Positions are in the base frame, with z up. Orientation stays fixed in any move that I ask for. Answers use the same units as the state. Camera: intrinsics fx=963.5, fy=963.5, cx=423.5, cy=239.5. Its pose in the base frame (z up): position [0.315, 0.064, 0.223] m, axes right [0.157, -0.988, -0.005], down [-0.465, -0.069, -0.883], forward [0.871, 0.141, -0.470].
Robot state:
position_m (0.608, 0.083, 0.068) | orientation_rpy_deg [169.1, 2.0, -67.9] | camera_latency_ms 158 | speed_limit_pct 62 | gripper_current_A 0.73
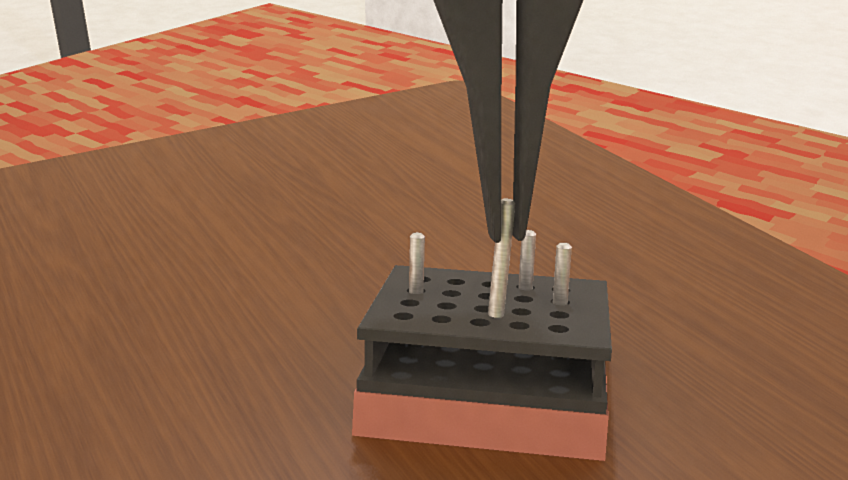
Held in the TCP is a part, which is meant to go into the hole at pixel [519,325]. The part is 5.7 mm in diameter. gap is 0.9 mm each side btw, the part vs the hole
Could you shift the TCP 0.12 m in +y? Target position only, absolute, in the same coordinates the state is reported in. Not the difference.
(0.608, 0.203, 0.068)
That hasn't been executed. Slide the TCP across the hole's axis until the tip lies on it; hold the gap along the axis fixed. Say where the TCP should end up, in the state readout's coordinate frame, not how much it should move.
(0.610, 0.075, 0.068)
